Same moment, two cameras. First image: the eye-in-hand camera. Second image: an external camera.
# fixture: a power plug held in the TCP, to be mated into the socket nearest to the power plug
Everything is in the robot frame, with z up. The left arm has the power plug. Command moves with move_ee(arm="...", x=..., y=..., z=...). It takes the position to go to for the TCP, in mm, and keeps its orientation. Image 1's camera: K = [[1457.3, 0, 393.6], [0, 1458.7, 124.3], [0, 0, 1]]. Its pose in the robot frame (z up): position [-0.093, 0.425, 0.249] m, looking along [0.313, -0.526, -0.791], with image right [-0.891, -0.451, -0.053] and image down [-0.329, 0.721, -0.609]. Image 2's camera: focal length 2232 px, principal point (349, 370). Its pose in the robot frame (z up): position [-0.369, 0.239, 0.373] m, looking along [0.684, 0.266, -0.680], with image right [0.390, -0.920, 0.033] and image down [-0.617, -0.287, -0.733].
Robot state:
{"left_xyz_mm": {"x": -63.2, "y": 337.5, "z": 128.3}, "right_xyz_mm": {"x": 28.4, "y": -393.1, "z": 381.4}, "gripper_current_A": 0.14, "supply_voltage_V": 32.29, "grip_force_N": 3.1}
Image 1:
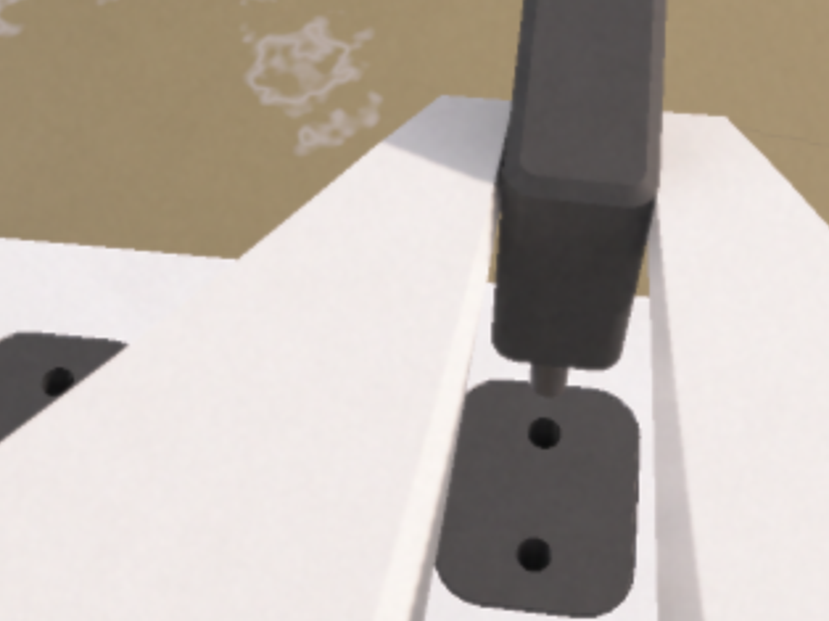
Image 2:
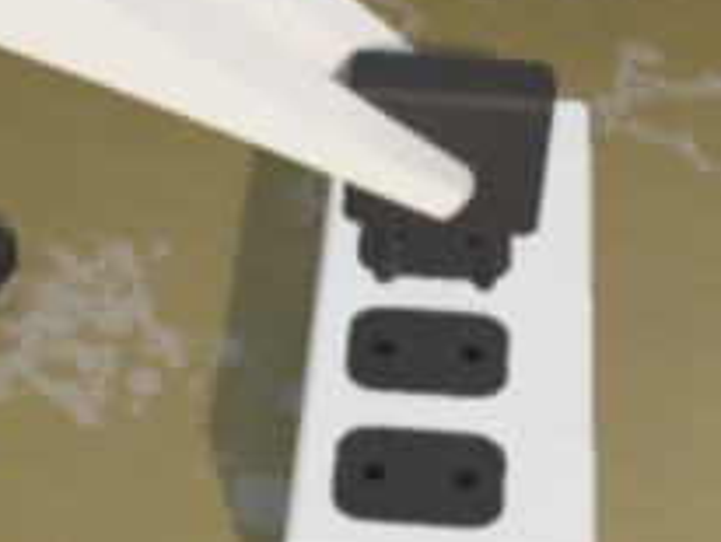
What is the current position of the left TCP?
{"x": -63.2, "y": 337.5, "z": 128.3}
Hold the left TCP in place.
move_ee(arm="left", x=-63.2, y=337.5, z=128.3)
